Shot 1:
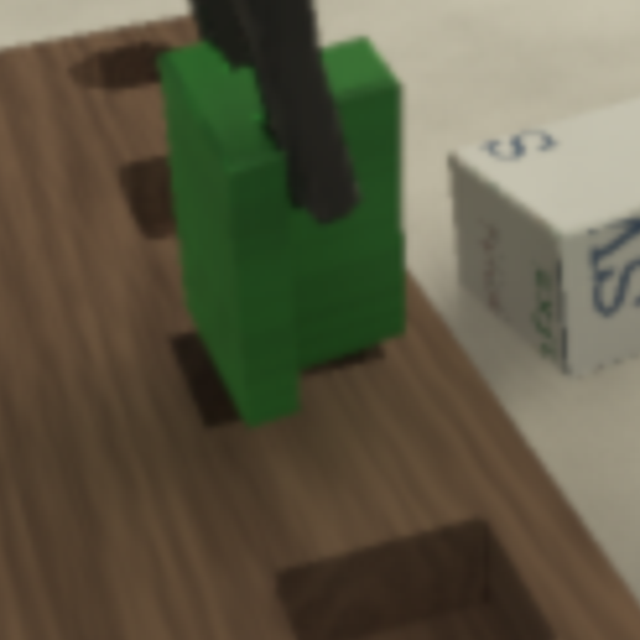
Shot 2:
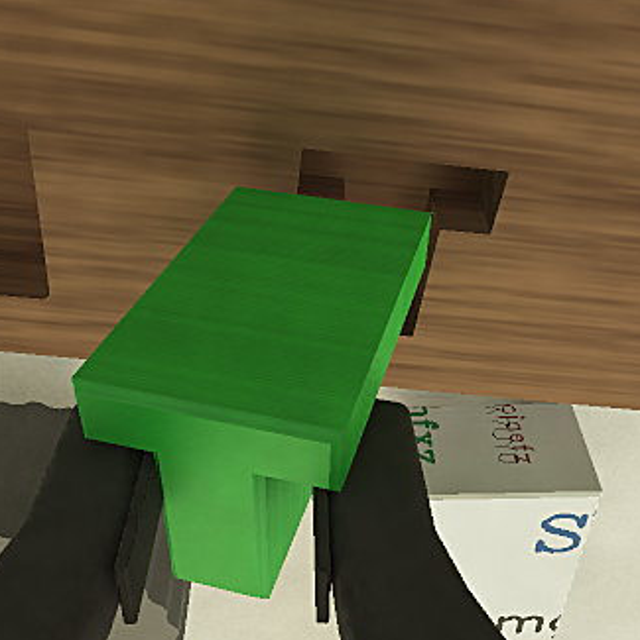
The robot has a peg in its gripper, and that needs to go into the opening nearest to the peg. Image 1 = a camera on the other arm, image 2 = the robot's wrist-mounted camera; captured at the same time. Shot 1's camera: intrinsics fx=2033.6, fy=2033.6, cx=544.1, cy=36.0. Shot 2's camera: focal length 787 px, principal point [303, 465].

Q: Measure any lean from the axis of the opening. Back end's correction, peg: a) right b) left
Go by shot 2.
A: a
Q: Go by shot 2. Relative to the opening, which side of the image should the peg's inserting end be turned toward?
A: Left
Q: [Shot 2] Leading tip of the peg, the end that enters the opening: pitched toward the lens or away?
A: Away
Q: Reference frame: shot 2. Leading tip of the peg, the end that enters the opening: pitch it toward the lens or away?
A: Toward the lens
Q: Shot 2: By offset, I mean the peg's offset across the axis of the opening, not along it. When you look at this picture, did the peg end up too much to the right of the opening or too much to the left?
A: left
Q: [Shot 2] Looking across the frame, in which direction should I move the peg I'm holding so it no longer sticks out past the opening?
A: To the right.
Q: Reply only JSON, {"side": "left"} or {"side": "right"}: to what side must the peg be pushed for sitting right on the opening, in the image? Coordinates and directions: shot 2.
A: {"side": "right"}
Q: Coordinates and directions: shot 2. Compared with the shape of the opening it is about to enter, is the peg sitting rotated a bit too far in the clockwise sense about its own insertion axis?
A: No
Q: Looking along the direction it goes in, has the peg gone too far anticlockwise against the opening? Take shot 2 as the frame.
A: Yes
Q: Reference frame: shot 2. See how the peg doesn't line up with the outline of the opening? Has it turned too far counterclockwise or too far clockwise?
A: counterclockwise
